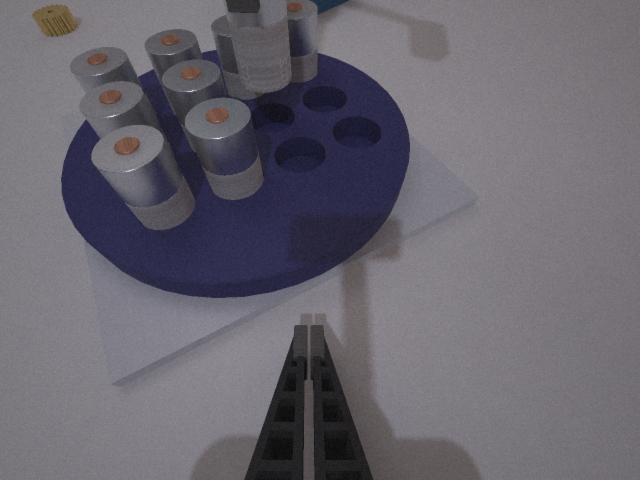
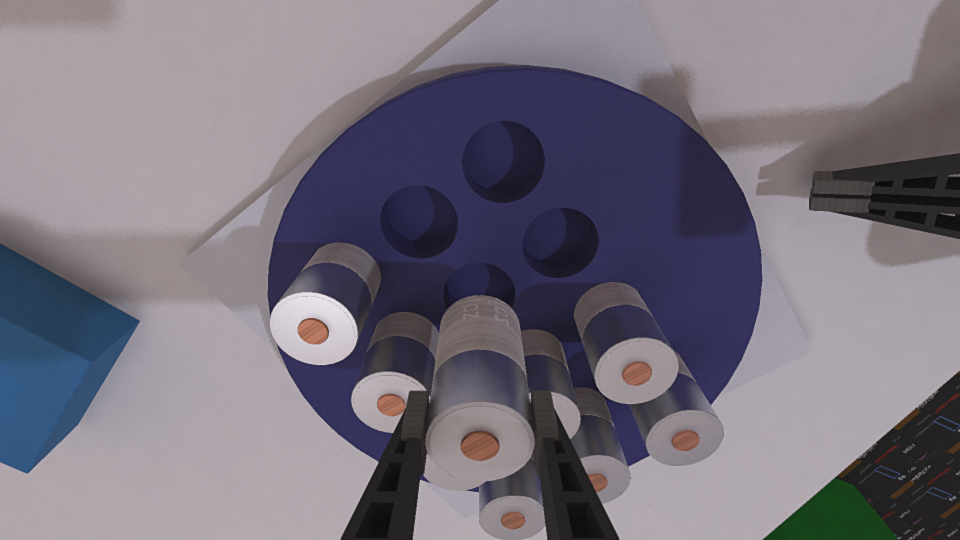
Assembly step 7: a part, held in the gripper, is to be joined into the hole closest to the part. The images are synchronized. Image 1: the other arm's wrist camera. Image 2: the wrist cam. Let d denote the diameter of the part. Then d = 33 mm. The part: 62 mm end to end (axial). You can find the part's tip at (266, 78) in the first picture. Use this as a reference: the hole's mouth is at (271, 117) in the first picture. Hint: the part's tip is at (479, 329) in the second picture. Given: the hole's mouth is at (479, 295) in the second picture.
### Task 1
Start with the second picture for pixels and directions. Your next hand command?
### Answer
It's lined up and straight, so push it straight in.

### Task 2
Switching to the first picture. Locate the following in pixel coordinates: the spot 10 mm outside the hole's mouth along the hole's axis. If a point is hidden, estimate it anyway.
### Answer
(269, 104)

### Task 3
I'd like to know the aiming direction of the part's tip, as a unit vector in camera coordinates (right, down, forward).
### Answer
[0.02, 0.53, 0.85]

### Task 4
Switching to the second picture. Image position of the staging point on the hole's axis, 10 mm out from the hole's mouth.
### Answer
(479, 306)

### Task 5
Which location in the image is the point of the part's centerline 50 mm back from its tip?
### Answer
(479, 417)

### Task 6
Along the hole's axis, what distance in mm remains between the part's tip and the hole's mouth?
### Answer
29.0 mm

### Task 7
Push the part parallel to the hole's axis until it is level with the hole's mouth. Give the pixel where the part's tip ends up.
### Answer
(480, 294)

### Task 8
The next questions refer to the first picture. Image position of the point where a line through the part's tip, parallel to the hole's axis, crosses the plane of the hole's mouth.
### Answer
(271, 117)
